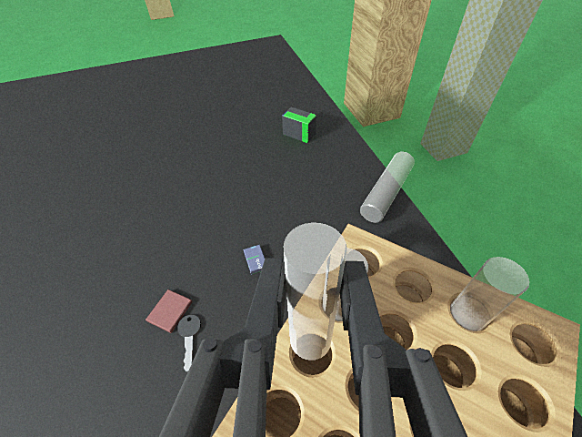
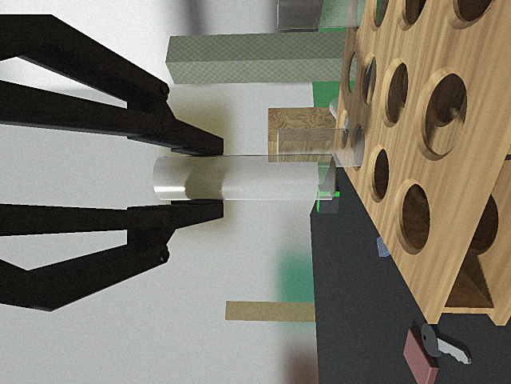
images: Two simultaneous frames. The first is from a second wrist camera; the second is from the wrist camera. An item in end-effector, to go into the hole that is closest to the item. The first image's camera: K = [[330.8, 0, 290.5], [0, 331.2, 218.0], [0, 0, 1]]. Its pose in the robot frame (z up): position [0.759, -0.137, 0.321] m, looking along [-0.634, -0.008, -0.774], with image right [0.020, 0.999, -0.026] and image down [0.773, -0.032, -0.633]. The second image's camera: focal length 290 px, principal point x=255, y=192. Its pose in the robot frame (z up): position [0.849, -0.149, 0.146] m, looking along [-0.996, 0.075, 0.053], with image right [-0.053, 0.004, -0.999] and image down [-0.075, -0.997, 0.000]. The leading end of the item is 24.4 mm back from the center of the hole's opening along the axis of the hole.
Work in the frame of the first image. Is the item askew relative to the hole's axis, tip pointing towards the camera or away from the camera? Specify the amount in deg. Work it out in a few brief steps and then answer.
If it were straight, the item would be seen about 19° from end-on
It's seen about 21° from end-on
Its tail end leans 21 - 19 = 2° away from the camera, so its tip points towards the camera
So: towards, 2°
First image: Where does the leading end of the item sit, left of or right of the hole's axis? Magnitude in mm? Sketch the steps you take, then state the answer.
Tip at x=310, y=339, hole at x=312, y=352
Gap along the axis ≈ 24.4 mm
Pushed straight in, it lands at x=309, y=352
Its miss has a component of 2.3 px left
Scale that way ≈ 1.47 px/mm
Offset = 2.3 / 1.47 = 1.6 mm
So: left, 1.6 mm
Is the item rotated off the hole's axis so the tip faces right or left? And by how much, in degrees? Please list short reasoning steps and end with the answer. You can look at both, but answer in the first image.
Tip at x=310, y=339
50 mm back along its center line: x=312, y=302
If it were straight, that would be at x=312, y=305
The difference has a component of 0.4 px left
At about 1.96 px/mm, that's 0.4 / 1.96 = 0.2 mm
Its tail end leans asin(0.2 / 50) = 0° that way
So: 0°
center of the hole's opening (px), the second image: x=377, y=174
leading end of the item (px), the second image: x=332, y=177
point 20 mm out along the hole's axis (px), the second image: x=340, y=174
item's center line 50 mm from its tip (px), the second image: x=243, y=177
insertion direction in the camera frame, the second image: [1.00, 0.00, -0.05]
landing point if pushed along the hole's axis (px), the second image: x=377, y=176
